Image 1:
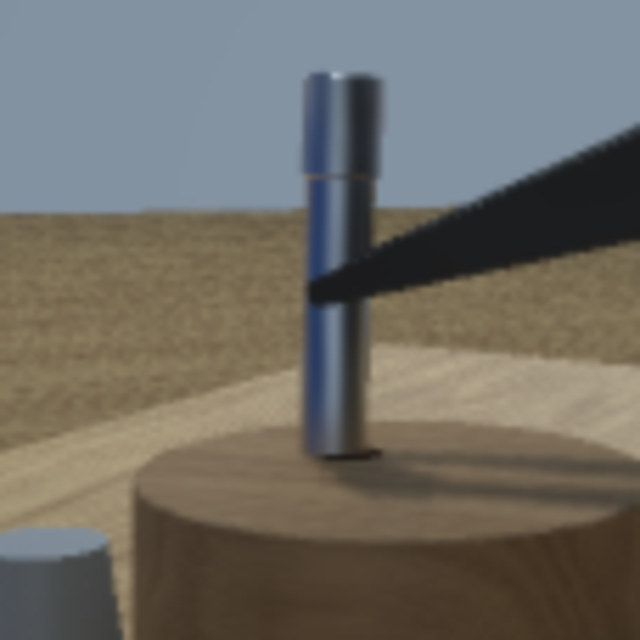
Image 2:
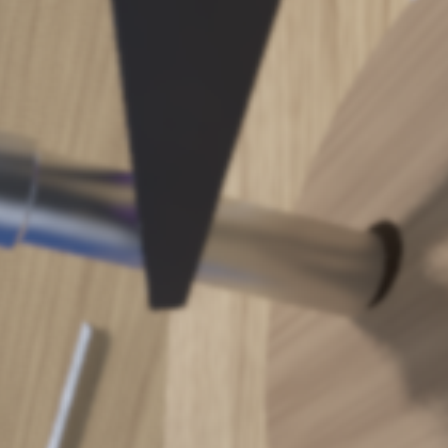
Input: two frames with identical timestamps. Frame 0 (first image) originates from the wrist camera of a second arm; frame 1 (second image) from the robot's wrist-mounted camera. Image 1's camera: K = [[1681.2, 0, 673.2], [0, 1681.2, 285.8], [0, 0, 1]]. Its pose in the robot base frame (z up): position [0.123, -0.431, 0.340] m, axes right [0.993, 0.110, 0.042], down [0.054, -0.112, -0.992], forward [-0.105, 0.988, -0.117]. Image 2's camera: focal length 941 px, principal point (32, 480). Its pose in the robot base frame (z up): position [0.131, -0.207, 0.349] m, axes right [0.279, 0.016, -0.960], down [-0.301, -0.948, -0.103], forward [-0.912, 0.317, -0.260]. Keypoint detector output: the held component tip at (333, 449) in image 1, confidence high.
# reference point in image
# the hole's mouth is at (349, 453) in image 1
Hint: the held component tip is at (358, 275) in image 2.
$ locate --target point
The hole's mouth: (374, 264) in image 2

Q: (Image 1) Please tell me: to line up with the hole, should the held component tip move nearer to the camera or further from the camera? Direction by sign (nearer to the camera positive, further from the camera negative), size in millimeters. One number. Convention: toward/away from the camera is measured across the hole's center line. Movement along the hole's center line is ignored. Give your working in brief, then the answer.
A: Image 1: leading end at (333, 449), hole at (349, 453)
Image 2: leading end at (358, 275), hole at (374, 264)
Let g be the gap along the axis, d the offset away from image 1's camera, and s the offset to the right in image 1
s ≈ -2.9 mm
In image 1 it looks 0.7 mm out along the axis: 0.98 g + 0.22 d = 0.7
In image 2 it looks 1.9 mm across the axis (down is positive): -0.6 d - 0.8 s = 1.9
Solving: g = 0.6 mm, d = 0.7 mm
So: 0.7

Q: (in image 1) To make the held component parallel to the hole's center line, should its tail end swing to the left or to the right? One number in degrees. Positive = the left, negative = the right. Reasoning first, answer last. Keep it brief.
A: Leading end at (333, 449)
50 mm back along its center line: (341, 177)
If it were straight, that would be at (338, 178)
The difference has a component of 3.4 px to the right
At about 5.61 px/mm, that's 3.4 / 5.61 = 0.6 mm
Its tail end leans asin(0.6 / 50) = 1° that way, so its leading end points to the left
So: 1

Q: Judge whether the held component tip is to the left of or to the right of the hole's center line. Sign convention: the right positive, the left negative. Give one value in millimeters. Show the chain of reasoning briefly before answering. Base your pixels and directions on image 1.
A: Leading end at (333, 449), hole at (349, 453)
Gap along the axis ≈ 0.5 mm
Pushed straight in, it lands at (333, 452)
Its miss has a component of 16.1 px to the left
Scale that way ≈ 5.53 px/mm
Offset = 16.1 / 5.53 = 2.9 mm
So: -2.9

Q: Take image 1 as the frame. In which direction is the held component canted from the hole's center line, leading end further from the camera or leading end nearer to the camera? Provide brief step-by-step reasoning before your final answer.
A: If it were straight, the held component would be seen about 78° from end-on
It's seen about 81° from end-on
Its tail end leans 81 - 78 = 3° further from the camera, so its leading end points nearer to the camera
So: Nearer
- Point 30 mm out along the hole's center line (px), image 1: (352, 291)
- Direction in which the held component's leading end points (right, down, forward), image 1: [-0.04, 1.00, 0.05]
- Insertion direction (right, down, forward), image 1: [-0.04, 0.99, 0.12]
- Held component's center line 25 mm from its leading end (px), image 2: (199, 237)
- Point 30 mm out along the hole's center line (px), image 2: (179, 227)
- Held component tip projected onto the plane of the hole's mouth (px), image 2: (361, 276)
